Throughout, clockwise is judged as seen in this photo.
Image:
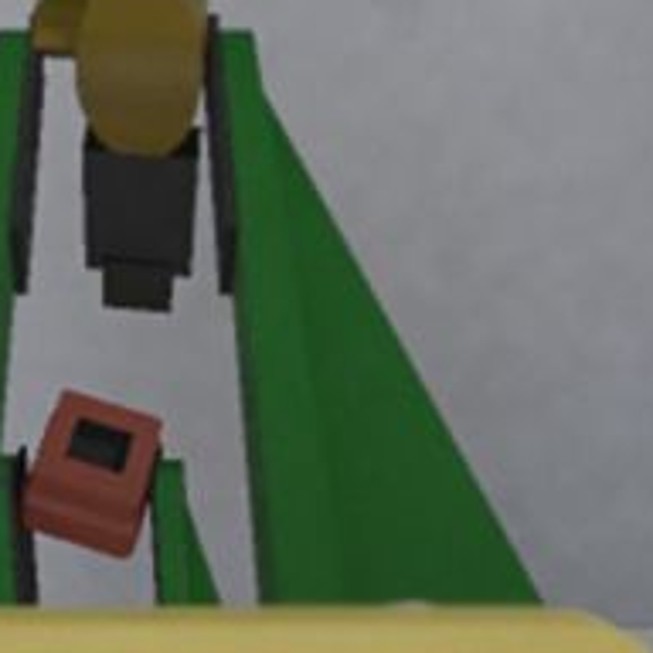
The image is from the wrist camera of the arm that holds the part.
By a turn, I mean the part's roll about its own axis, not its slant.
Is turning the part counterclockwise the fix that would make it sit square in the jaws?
yes
